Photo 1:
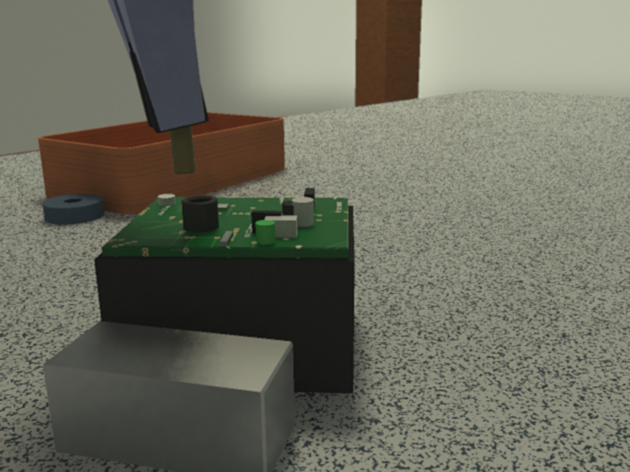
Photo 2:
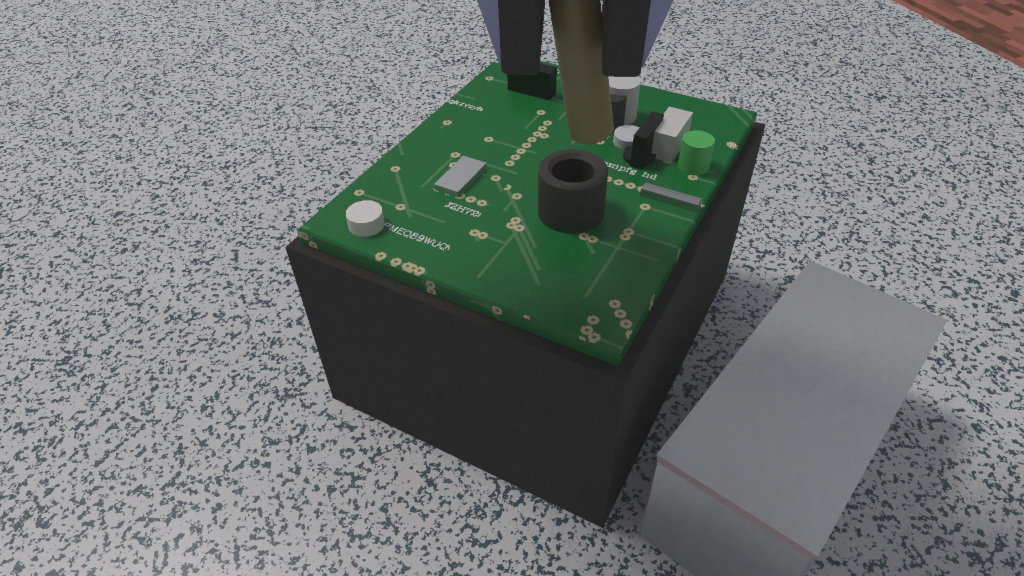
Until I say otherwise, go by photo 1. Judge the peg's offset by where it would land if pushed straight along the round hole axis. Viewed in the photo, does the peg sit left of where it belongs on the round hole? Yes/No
Yes

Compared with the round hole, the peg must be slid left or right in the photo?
Right

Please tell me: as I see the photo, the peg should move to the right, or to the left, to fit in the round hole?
To the right

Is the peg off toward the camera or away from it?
toward

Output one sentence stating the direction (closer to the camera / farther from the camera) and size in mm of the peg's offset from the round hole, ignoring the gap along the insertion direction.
The peg is 3 mm closer to the camera.

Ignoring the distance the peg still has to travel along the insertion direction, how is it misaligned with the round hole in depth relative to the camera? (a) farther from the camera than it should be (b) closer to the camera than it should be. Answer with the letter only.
b

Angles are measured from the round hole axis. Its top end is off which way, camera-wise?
Away from the camera.

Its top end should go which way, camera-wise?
Toward the camera.
